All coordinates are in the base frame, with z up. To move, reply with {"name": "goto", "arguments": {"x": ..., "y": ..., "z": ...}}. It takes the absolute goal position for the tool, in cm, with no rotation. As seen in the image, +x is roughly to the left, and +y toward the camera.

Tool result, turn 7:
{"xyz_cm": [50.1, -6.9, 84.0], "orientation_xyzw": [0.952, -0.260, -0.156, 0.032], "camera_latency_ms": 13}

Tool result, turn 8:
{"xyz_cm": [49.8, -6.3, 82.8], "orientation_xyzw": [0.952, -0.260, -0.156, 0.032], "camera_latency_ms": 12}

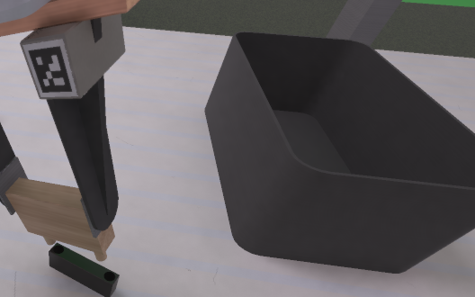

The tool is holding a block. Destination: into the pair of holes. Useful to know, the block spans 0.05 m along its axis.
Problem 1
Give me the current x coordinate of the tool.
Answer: 49.8

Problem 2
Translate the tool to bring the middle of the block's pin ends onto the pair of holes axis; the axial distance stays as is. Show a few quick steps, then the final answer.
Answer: Now at [49.8, -6.3, 82.8]
Move by [-0.6, 0.3, 0.0]
x: 49.8 - 0.6 = 49.2
y: -6.3 + 0.3 = -6.0
z: 82.8 + 0.0 = 82.8
So: {"name": "goto", "arguments": {"x": 49.2, "y": -6.0, "z": 82.8}}

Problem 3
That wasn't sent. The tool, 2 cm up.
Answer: {"name": "goto", "arguments": {"x": 49.8, "y": -6.3, "z": 84.8}}
